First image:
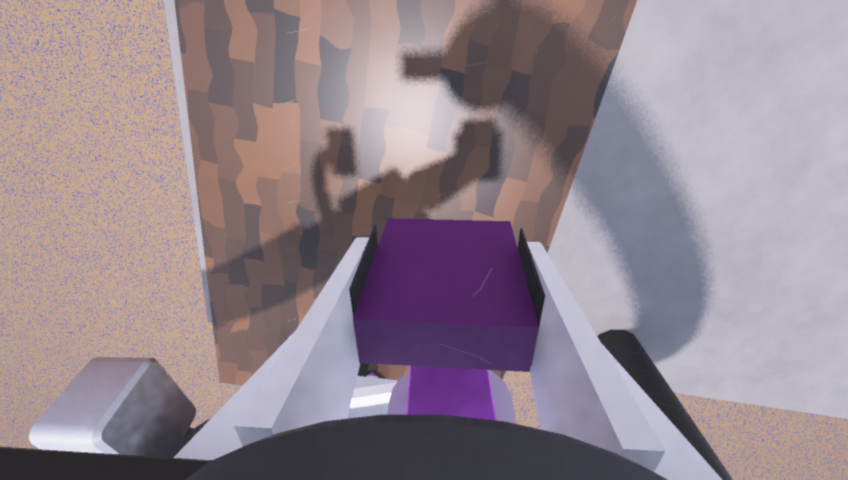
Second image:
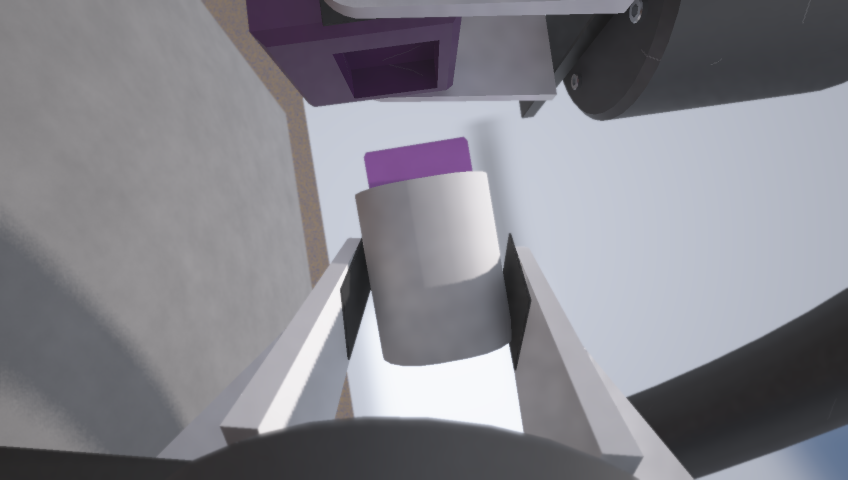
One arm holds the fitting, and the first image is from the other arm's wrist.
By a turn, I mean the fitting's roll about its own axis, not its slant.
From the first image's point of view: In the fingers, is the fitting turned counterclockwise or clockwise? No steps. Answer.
Counterclockwise

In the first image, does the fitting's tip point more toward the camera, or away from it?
Toward
